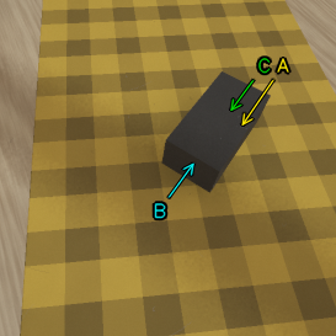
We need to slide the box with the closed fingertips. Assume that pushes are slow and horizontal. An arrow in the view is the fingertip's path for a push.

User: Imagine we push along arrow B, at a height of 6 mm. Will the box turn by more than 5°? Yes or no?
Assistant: No
